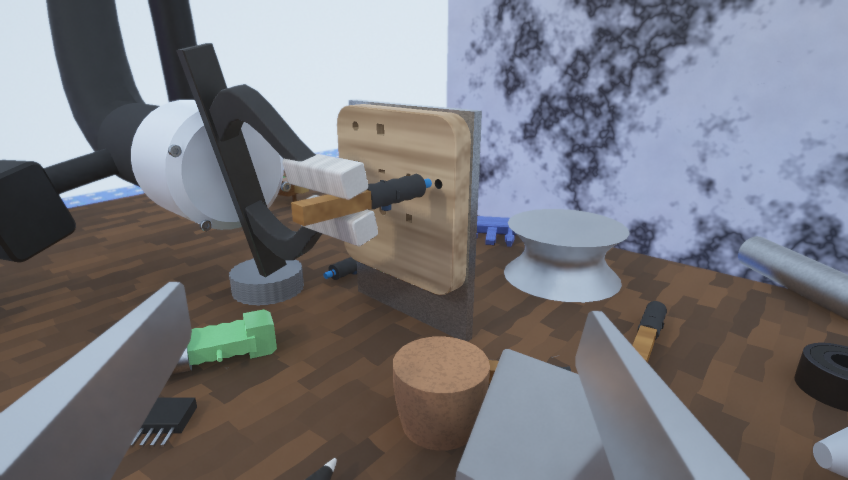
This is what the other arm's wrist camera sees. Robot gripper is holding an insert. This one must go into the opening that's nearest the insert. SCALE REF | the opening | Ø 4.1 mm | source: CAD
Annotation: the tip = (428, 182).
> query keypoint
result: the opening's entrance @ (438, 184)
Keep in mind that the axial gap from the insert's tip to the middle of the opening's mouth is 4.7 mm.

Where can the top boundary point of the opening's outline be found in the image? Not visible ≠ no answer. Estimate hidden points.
(437, 179)
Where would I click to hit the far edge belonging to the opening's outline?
(434, 185)
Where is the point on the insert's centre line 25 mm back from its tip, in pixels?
(380, 194)
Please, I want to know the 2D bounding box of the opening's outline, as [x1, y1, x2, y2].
[434, 178, 442, 189]
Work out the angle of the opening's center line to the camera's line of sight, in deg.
43
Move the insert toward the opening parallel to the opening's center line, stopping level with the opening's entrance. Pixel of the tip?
(436, 180)
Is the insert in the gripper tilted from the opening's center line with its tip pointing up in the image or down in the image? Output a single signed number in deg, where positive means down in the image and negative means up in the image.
1
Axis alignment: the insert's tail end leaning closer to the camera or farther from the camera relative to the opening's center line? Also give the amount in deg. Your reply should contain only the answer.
2° farther
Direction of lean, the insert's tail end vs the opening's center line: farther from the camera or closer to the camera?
farther
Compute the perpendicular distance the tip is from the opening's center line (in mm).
2
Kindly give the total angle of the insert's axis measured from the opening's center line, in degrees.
2
